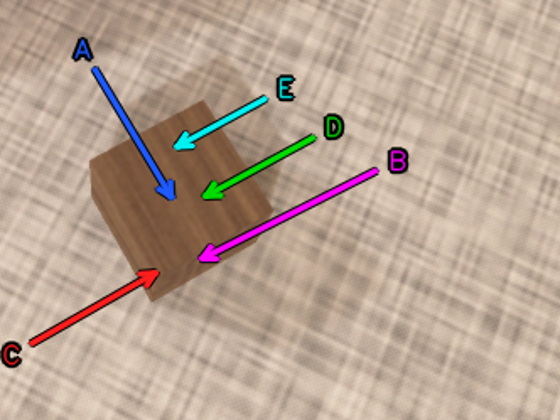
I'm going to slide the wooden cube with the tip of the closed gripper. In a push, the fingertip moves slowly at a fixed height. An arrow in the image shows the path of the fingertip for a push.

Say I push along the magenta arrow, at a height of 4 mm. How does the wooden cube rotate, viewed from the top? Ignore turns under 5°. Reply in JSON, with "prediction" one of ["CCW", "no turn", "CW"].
{"prediction": "CW"}

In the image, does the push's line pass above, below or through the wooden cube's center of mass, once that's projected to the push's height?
Below it

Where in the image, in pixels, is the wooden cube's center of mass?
(176, 203)

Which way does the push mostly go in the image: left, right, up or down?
left
